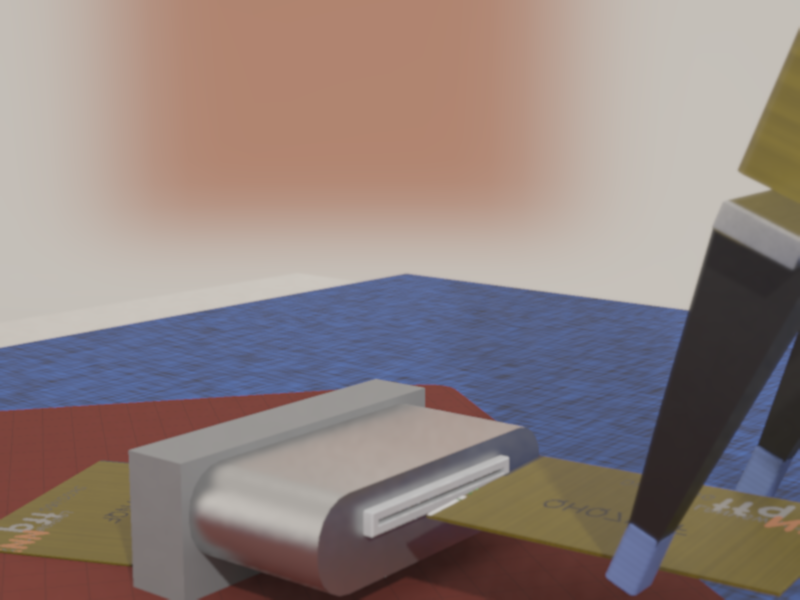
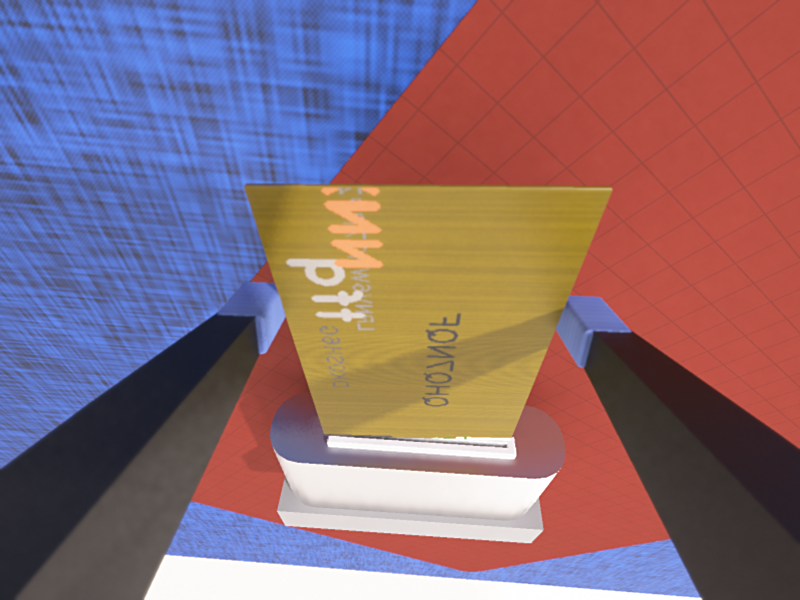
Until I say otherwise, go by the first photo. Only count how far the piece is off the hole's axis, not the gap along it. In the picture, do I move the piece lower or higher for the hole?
Move it lower in the picture.
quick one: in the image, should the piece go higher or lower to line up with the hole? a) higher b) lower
b
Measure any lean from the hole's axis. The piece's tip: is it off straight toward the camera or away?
Toward, by 2°.
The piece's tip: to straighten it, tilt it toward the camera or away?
Away, by 2°.
